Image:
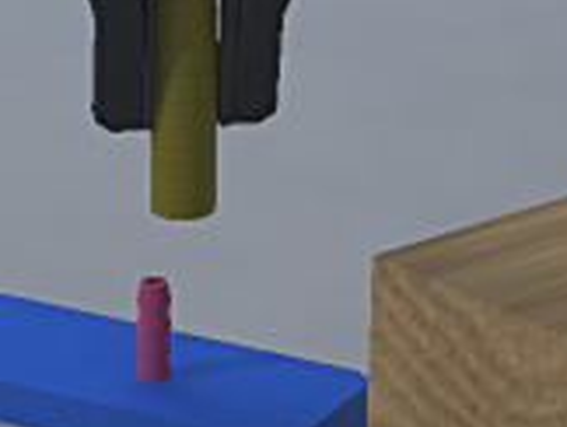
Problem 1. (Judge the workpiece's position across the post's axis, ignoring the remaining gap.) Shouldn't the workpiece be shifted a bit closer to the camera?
No
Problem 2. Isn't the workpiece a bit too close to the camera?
Yes
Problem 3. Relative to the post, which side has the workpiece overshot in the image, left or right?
Right
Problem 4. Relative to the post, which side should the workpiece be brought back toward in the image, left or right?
Left
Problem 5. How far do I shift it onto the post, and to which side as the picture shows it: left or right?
4.6 mm to the left
